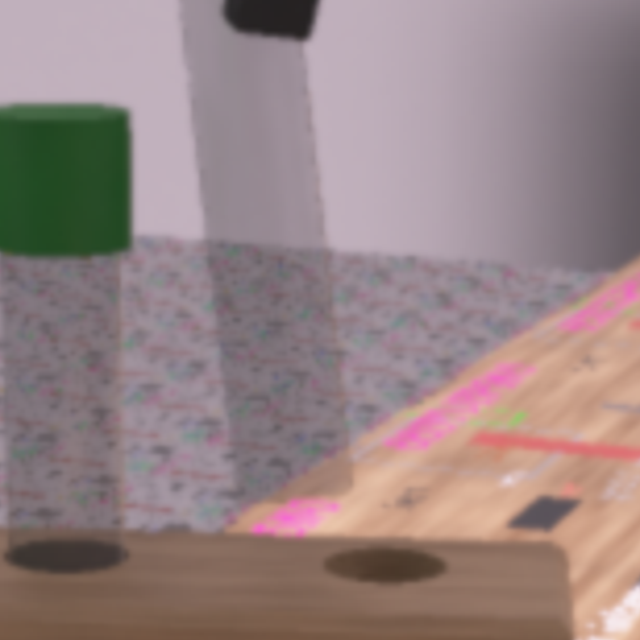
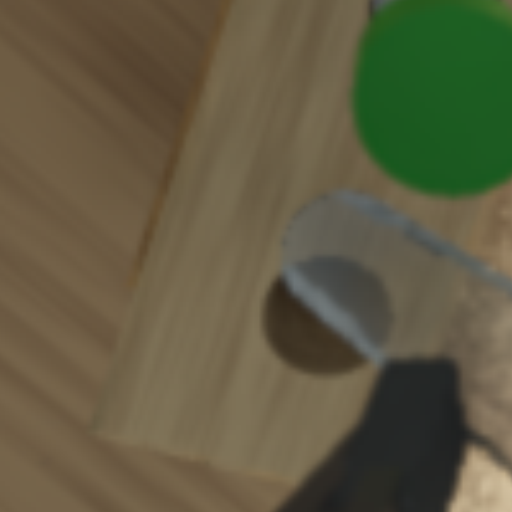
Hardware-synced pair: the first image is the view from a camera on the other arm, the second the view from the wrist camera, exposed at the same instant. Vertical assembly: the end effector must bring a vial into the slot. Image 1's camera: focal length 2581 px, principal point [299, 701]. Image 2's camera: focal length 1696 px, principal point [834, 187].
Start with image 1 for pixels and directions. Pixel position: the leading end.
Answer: [296, 500]
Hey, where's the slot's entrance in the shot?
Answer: [385, 565]
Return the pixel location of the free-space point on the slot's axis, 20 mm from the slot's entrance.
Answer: [389, 372]
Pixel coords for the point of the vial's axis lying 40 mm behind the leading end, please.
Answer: [250, 102]
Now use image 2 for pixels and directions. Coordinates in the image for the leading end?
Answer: [341, 249]
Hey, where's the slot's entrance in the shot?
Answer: [327, 316]
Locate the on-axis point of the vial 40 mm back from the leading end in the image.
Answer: [499, 363]
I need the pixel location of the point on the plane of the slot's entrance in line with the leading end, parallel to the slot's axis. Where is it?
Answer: [342, 230]
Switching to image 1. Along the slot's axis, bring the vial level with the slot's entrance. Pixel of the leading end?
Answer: [296, 566]
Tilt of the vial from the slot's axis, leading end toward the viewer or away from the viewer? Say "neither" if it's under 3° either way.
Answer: toward
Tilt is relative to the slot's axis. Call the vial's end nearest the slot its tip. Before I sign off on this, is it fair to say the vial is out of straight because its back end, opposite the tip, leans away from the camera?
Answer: Yes
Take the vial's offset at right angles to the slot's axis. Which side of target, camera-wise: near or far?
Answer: Near.
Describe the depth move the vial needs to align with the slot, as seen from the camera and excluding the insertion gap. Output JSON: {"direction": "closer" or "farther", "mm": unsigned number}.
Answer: {"direction": "farther", "mm": 1.0}
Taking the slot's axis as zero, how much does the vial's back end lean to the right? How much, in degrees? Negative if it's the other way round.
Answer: -8
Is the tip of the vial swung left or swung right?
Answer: It's swung right.
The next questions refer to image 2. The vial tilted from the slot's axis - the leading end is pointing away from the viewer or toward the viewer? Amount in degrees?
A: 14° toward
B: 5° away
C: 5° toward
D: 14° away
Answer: B
